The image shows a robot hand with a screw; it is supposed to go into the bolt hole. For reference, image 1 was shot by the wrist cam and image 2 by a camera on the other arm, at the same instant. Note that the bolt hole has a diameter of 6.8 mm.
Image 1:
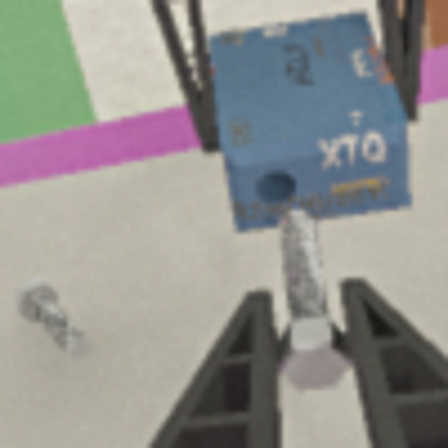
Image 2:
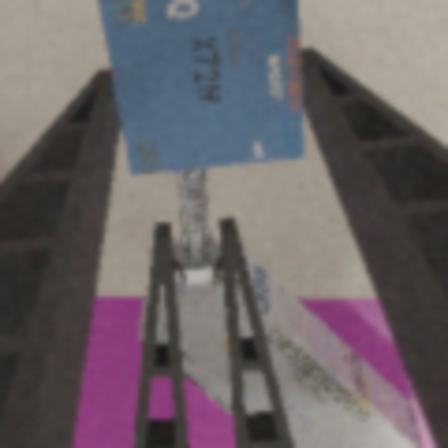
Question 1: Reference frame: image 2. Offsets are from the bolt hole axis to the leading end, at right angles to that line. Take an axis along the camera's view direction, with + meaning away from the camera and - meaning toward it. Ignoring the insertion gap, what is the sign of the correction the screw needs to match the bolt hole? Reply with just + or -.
-
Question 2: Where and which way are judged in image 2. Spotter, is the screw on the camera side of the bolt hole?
No
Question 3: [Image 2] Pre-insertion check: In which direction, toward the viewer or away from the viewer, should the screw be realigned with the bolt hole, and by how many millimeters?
Toward the viewer, 2.2 mm
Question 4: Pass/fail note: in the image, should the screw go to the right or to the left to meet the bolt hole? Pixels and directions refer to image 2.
To the left
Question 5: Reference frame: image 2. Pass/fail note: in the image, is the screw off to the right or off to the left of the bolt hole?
Off to the right
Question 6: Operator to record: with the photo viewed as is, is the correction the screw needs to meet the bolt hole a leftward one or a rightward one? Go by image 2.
Leftward
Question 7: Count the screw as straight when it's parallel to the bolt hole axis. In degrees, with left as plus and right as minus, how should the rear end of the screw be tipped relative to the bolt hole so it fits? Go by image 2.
-2°
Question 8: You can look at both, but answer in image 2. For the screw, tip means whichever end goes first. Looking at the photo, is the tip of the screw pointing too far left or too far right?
It's pointing too far right.
